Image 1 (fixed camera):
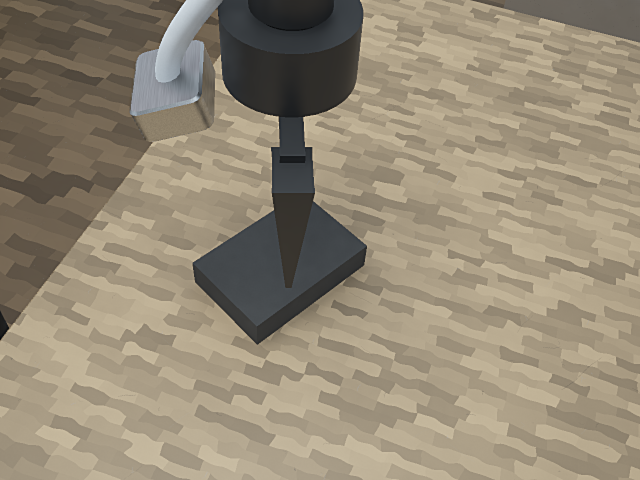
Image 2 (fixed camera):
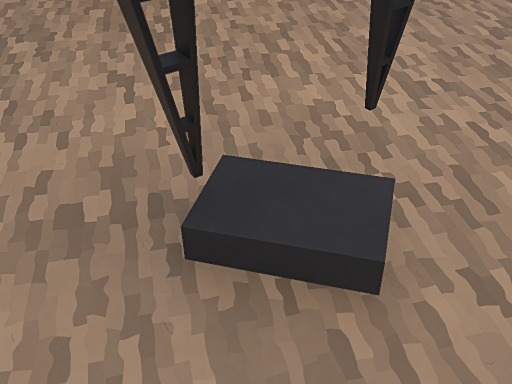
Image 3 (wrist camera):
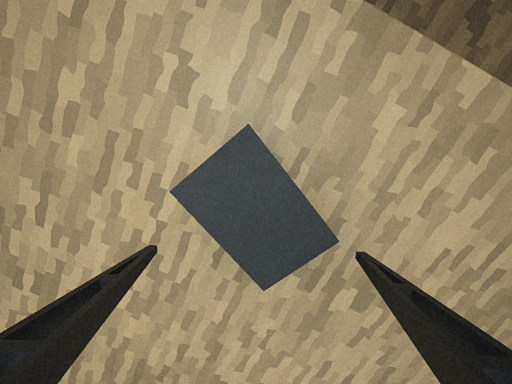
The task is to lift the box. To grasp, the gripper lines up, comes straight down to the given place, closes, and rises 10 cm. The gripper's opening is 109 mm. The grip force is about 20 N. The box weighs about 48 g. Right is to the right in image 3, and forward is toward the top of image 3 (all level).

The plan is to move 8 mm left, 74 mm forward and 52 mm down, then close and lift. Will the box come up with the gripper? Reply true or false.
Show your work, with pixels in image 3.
Open fingertips: (167, 114) and (324, 118)
Their height above the table: 12 mm
Way in: clear.
Between the pads: nothing. They close 3 mm to the side of it.
Answer: false

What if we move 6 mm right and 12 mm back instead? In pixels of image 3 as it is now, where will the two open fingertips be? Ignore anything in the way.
(170, 266) and (363, 272)

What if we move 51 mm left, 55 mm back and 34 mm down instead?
(123, 287) and (261, 291)

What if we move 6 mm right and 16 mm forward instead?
(165, 222) and (371, 228)

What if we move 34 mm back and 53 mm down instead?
(192, 250) and (321, 254)

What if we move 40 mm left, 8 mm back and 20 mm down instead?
(113, 242) and (279, 247)

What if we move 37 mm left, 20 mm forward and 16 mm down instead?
(104, 204) and (284, 210)
